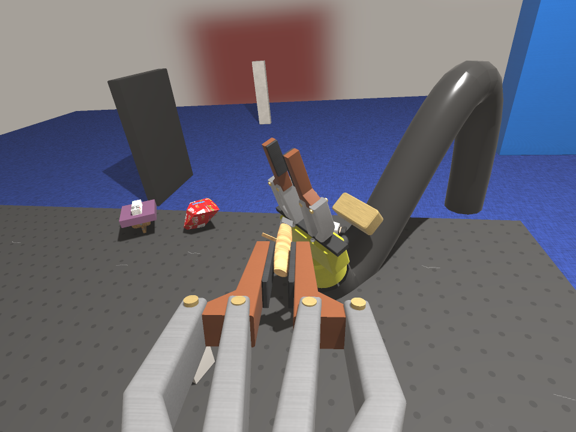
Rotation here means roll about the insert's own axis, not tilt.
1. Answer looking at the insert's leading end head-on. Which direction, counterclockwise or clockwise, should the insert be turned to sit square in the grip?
clockwise
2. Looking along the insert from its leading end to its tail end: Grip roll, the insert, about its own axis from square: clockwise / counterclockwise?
counterclockwise
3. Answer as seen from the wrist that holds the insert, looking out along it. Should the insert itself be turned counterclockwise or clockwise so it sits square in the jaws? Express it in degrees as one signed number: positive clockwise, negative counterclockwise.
-25
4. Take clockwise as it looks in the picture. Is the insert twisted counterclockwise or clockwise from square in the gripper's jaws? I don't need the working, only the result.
clockwise
